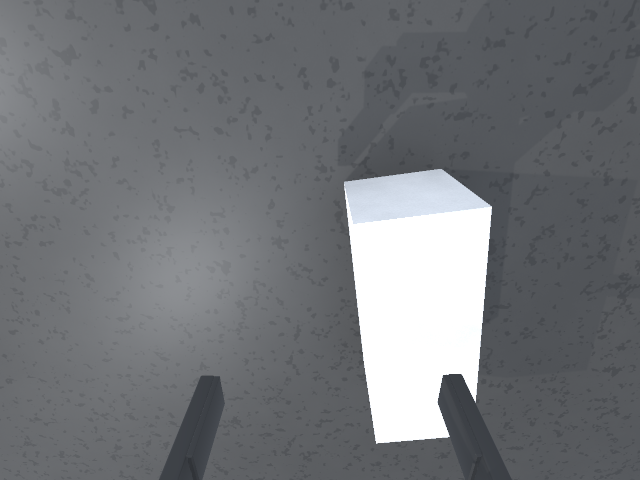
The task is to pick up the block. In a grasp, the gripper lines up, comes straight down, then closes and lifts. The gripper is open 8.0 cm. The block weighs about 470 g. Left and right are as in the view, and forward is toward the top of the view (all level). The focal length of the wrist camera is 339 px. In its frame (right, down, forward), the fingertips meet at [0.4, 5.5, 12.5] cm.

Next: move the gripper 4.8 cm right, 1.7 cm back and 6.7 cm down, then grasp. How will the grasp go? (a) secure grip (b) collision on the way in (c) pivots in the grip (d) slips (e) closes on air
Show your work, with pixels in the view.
Open fingertips: [341, 313] and [483, 312]
Their height above the table: 3.8 cm
Way in: clear.
The fingers overlap it by 2.6 cm from their tips.
Width at the pads: 5.8 cm
Once gripped, the pads press on it about 5° from head-on.
Weight: about 470 g
Center of mass: [408, 308], 0.3 cm horizontally from the middle of where it's gripped
The pads can hold that.
Answer: a
